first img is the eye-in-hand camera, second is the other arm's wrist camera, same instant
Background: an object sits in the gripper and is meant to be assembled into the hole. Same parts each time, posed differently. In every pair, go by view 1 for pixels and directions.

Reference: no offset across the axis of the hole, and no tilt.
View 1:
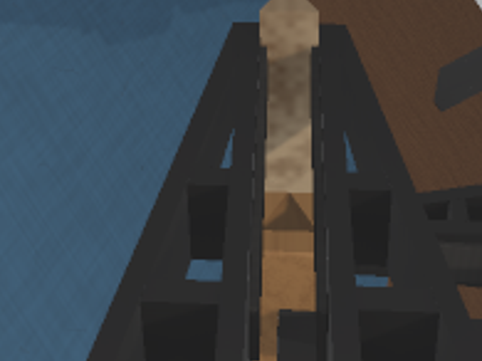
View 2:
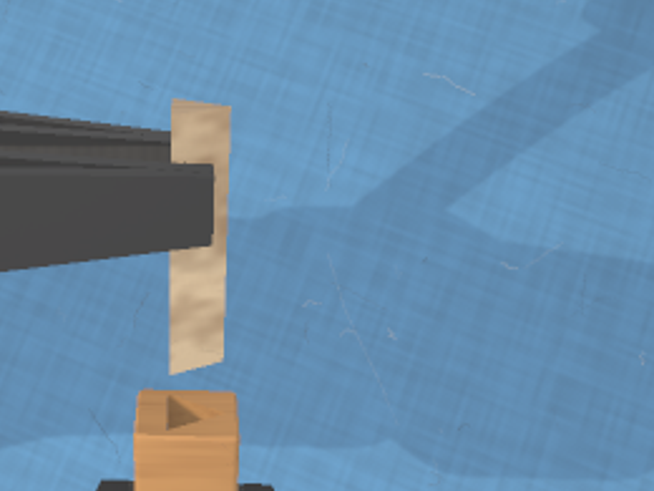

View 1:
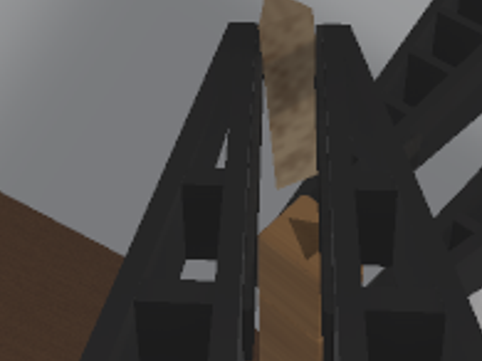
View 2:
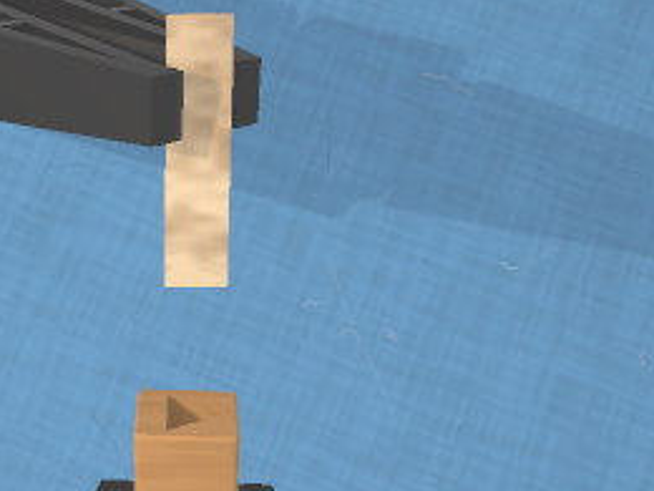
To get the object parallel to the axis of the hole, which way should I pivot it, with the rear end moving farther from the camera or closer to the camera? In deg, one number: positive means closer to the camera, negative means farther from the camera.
-5
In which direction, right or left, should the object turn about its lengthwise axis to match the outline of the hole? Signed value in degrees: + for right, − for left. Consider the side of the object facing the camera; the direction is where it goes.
26
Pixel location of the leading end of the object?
(294, 169)
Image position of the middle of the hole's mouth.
(312, 235)
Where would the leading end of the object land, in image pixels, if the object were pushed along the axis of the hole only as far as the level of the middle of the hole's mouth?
(292, 247)

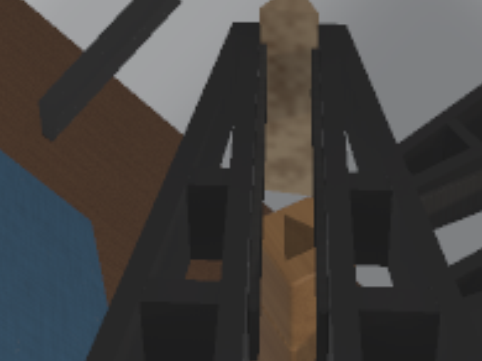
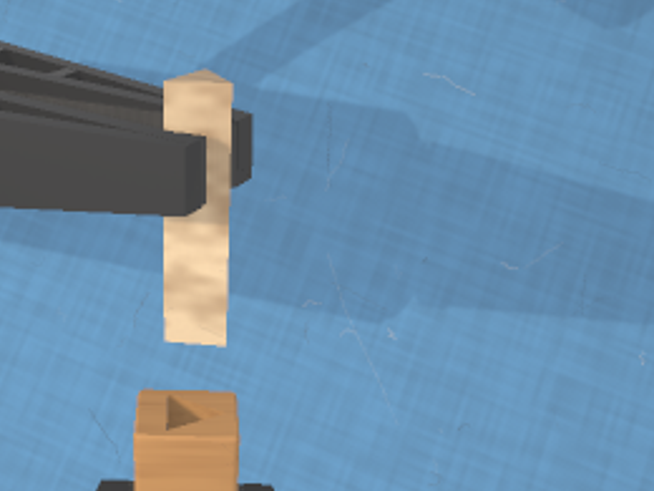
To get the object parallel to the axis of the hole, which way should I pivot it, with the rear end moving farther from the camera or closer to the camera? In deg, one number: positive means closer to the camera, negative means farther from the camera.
0
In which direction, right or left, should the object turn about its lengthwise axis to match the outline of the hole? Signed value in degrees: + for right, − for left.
38
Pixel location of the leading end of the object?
(291, 181)
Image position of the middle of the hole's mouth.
(301, 237)
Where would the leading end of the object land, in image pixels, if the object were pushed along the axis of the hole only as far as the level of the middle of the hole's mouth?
(292, 234)

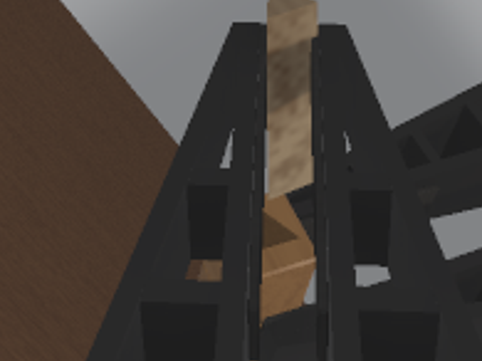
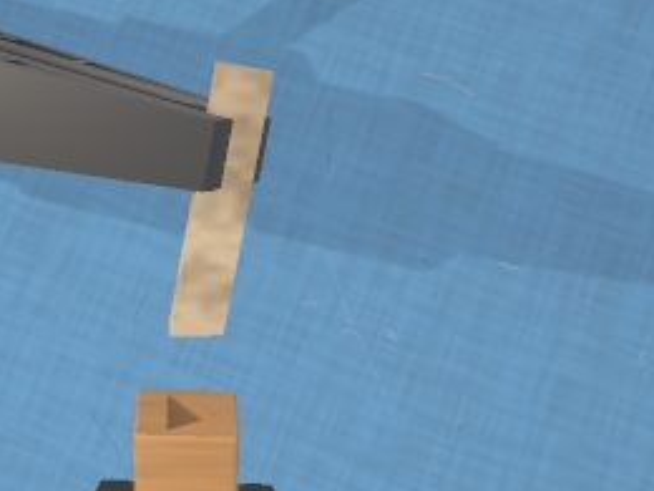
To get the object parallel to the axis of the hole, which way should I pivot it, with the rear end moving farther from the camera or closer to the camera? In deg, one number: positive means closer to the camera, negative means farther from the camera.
1
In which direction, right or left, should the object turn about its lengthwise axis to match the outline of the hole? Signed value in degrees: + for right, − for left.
-1
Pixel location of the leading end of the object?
(284, 180)
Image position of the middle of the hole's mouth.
(268, 231)
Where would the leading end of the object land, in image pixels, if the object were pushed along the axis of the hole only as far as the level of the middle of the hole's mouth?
(267, 231)
